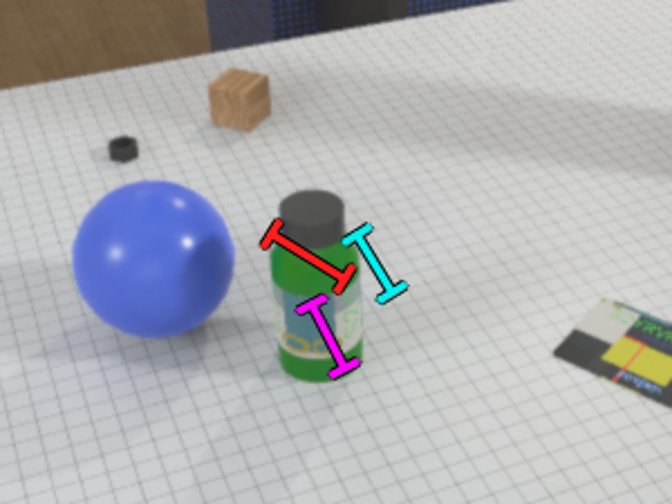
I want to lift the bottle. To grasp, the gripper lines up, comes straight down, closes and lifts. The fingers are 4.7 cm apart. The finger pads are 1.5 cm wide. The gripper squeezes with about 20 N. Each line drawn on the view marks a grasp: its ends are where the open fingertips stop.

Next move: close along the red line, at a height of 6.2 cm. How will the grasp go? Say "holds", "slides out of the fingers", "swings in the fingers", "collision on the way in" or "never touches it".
holds
